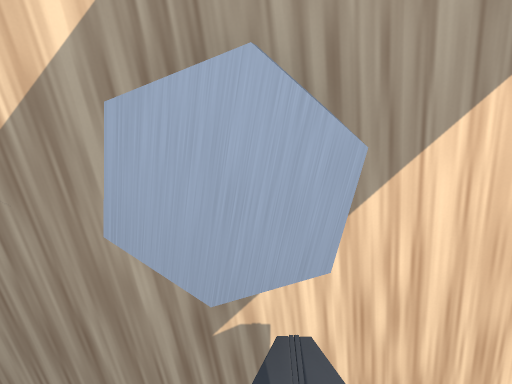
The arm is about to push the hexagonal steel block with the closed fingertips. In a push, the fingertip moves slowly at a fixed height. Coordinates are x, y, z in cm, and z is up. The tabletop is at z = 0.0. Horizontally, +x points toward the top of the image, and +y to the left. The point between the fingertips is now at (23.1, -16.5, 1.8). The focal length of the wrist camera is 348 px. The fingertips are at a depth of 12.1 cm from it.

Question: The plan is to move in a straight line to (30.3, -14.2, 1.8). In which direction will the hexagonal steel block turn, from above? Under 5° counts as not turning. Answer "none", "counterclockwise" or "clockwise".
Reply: clockwise

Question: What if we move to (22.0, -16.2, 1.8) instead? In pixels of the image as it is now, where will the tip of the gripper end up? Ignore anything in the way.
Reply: (282, 375)

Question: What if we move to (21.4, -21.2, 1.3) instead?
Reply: (416, 377)
